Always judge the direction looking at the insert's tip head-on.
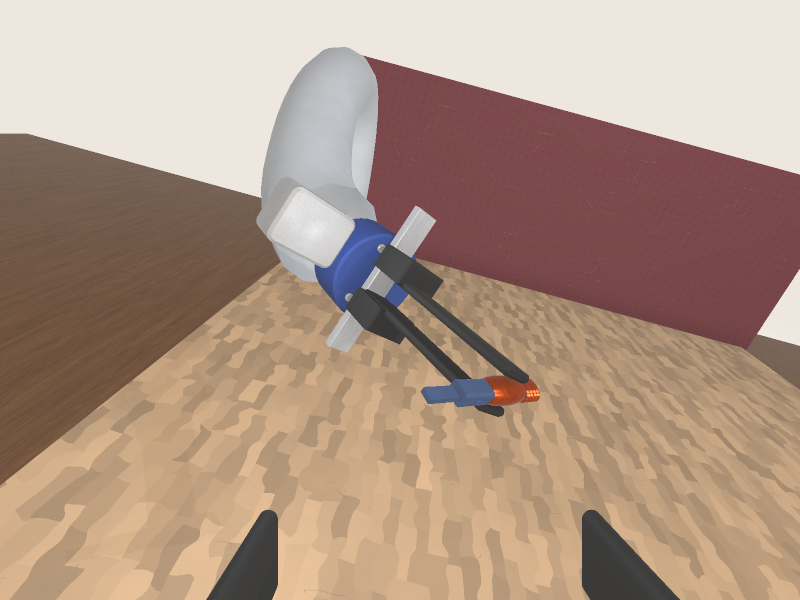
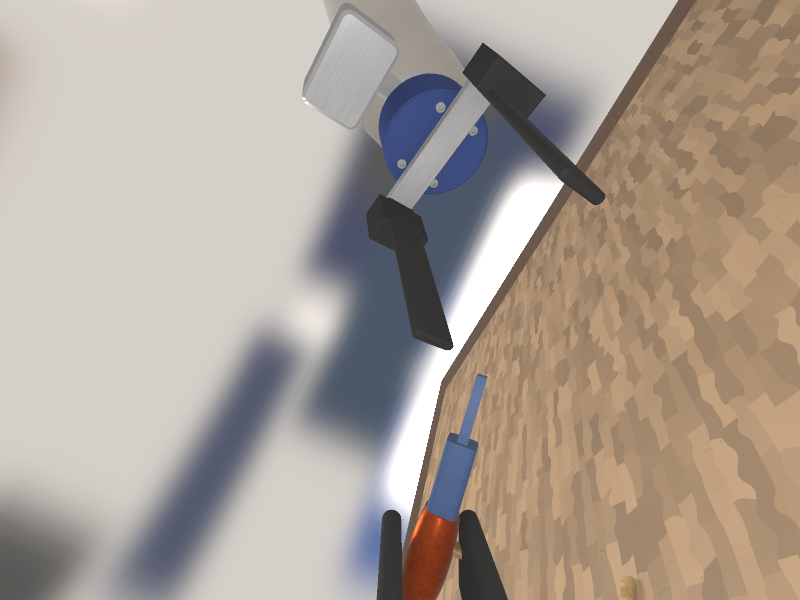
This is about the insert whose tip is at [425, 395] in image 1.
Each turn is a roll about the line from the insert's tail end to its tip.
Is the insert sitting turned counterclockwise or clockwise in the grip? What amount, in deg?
14° clockwise
